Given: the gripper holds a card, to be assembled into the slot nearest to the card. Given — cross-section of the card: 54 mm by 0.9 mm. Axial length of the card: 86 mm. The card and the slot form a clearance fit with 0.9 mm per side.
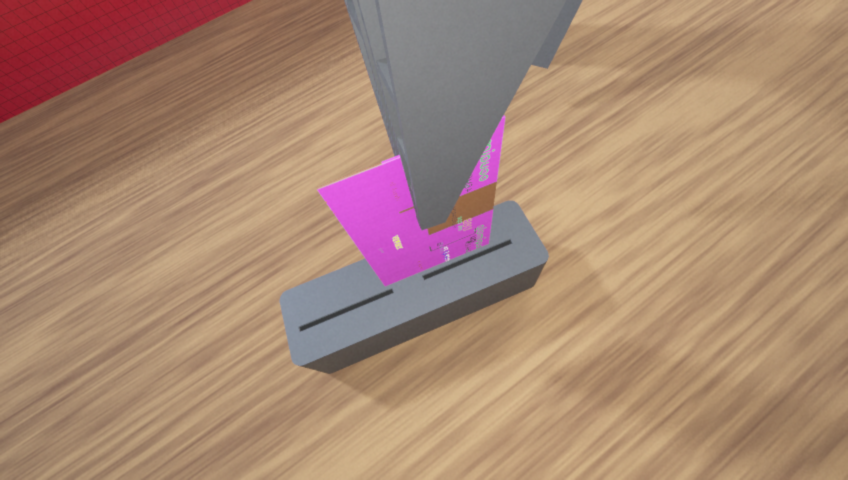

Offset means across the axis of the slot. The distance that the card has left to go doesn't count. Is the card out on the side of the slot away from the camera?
No

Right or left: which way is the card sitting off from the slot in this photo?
left

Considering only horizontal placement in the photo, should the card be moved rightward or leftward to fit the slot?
It should be moved rightward.
